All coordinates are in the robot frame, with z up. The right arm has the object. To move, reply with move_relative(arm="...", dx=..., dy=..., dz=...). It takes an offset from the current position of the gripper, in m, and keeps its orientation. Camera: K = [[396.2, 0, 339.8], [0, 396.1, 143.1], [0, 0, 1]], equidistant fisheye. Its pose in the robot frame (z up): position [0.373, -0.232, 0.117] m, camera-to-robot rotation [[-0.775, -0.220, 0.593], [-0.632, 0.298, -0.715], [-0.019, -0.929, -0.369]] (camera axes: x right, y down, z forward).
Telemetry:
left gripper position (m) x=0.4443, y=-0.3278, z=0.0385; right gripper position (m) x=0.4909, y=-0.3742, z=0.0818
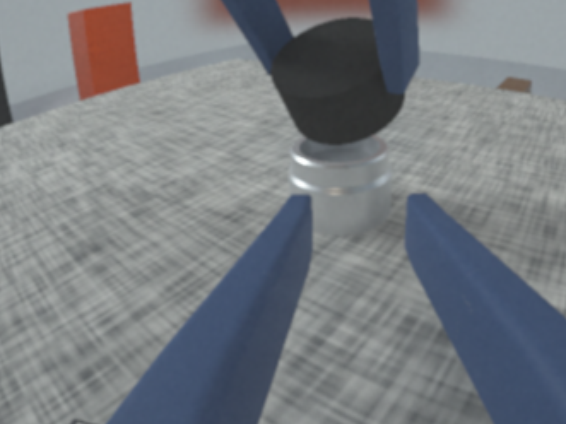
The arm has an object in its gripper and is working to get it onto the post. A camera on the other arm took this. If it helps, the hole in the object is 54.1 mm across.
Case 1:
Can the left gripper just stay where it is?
move_relative(arm="left", dx=0.0000, dy=0.0000, dz=0.0000)
